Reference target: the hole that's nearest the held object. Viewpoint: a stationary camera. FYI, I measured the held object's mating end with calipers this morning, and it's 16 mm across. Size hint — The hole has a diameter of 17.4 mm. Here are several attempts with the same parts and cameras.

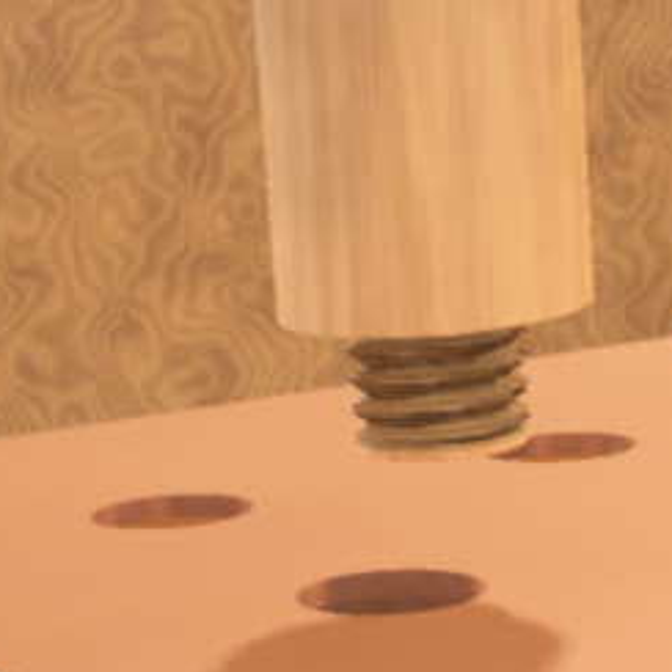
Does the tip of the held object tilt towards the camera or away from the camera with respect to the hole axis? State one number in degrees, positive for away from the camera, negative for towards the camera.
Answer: 1
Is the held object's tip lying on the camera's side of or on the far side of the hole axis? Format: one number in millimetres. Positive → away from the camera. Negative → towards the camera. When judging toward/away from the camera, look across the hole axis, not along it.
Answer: -0.7
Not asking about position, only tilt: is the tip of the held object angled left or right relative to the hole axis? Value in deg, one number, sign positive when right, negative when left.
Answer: 1
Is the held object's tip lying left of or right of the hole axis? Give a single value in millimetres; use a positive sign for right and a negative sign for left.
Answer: 5.4
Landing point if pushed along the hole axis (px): (450, 590)

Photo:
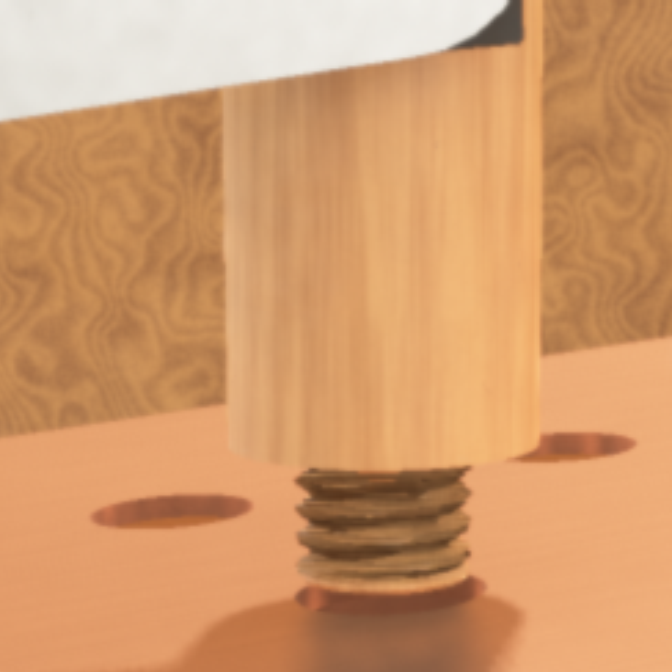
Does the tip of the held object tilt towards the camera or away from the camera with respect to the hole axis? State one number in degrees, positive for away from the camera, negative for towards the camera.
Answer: -1
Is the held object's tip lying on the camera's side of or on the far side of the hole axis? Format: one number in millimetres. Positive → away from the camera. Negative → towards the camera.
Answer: -1.5
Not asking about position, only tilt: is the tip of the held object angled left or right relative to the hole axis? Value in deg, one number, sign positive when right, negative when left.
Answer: -3
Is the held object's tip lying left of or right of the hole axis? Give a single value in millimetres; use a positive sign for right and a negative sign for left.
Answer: -0.5
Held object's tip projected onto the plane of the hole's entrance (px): (384, 595)
